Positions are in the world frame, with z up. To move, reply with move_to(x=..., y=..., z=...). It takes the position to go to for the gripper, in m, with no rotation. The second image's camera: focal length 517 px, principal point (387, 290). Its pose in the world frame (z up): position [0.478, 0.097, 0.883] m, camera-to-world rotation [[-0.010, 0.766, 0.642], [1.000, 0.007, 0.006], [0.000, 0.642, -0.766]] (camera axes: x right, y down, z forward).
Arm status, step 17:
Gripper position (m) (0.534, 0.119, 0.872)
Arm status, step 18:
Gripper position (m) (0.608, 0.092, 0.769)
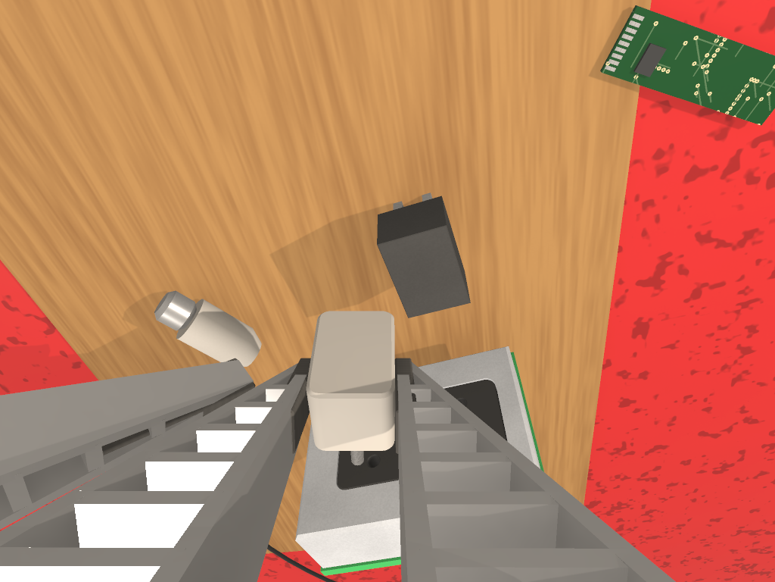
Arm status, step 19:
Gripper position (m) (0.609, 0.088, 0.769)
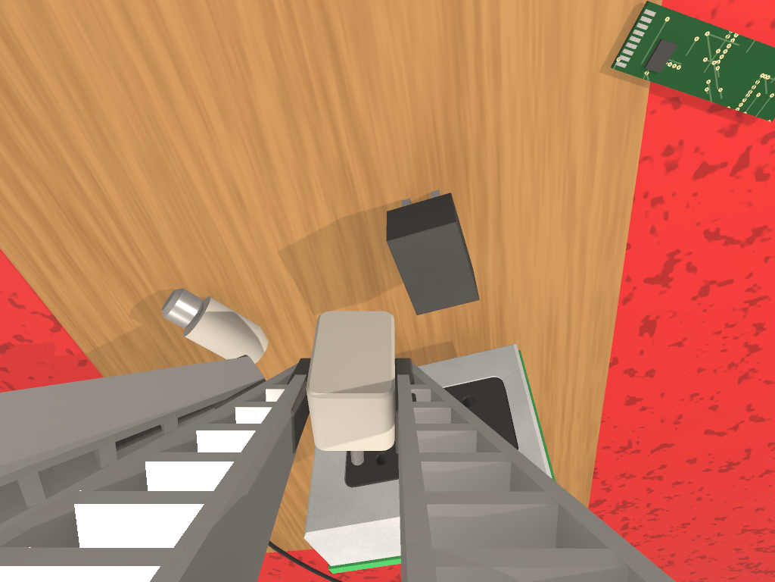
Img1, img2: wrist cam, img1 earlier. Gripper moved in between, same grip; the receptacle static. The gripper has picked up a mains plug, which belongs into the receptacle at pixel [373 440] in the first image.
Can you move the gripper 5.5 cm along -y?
move_to(x=0.609, y=0.033, z=0.769)
